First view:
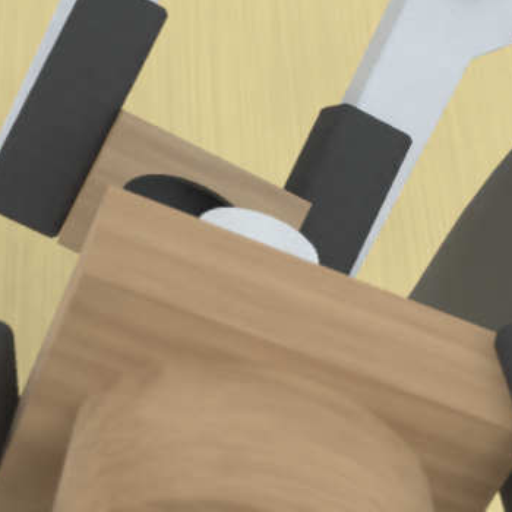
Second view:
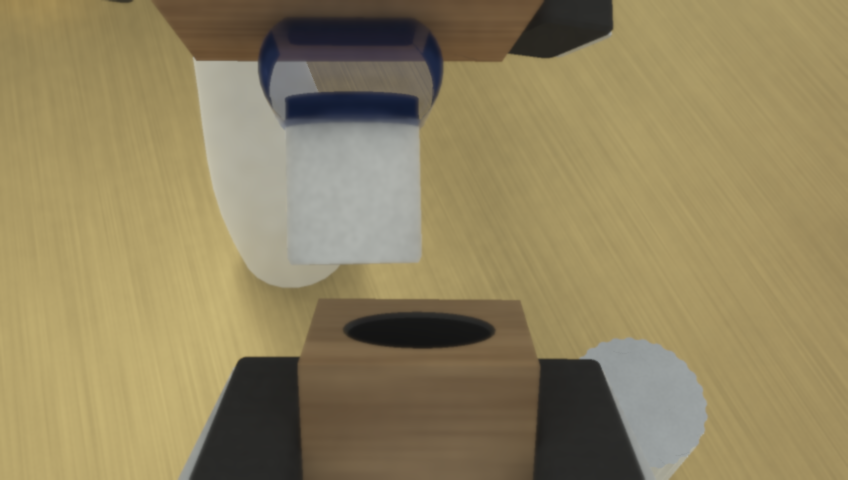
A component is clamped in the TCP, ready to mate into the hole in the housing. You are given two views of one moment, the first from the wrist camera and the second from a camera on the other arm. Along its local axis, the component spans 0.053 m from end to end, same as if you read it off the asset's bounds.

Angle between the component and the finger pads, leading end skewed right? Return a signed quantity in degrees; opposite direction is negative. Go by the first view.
0

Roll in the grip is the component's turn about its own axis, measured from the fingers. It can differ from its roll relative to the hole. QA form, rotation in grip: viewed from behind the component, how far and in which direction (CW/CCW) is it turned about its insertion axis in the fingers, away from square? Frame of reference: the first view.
23° CW

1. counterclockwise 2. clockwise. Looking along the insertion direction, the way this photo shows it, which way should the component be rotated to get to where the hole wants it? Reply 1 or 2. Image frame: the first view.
2

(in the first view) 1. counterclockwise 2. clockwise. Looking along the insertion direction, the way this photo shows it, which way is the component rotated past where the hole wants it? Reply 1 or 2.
1

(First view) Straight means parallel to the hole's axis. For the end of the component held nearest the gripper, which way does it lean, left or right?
left

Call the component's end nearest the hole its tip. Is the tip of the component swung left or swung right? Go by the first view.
It's swung right.

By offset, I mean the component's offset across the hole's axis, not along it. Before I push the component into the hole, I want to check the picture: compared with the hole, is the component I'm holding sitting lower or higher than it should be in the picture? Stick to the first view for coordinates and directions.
lower

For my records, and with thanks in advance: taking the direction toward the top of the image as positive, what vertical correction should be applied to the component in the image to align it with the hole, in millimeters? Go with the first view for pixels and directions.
+0.9 mm

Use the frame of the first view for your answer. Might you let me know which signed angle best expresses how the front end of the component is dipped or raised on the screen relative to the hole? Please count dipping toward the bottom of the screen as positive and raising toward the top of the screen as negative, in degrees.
-20°

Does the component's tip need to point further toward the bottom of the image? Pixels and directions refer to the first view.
Yes
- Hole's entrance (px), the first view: (186,223)
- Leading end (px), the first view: (258,239)
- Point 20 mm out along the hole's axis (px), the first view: (204,247)
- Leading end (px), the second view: (355,263)
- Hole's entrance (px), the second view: (419,329)
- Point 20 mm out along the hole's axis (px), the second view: (420,143)
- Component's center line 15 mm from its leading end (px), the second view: (352,114)
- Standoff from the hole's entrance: 8.2 mm
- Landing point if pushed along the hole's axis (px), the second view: (356,338)
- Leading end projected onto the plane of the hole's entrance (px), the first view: (247,230)

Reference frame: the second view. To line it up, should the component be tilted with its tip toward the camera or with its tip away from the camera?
Tilt it 21° with its tip away from the camera.

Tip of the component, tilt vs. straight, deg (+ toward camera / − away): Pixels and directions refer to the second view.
21°
